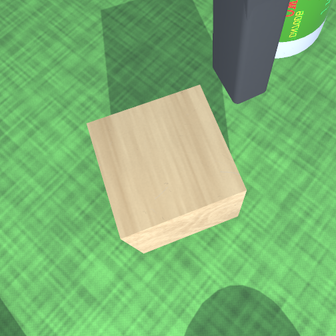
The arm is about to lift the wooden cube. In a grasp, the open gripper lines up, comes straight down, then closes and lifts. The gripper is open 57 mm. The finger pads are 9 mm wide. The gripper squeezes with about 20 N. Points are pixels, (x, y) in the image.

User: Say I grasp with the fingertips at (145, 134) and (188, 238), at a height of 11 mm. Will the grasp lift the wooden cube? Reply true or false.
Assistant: true
